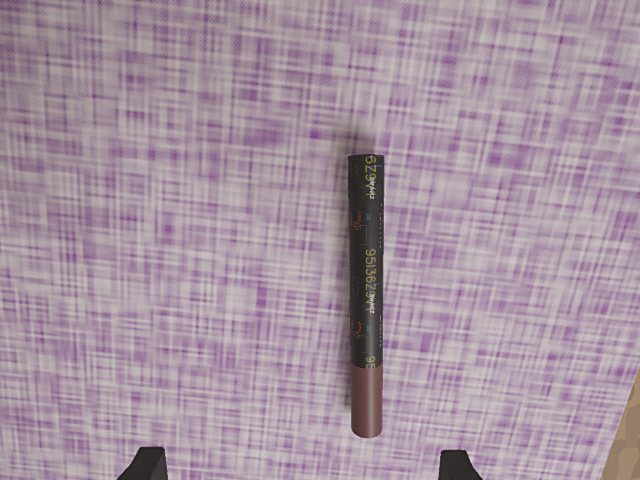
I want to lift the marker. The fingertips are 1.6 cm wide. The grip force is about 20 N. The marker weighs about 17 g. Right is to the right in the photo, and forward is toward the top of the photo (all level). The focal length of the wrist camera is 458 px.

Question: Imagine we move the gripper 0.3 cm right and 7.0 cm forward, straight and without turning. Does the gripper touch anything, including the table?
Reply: No.

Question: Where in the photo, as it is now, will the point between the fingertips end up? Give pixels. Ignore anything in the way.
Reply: [309, 274]

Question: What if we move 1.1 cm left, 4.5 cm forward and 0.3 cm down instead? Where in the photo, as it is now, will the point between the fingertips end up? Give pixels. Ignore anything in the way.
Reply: [266, 345]
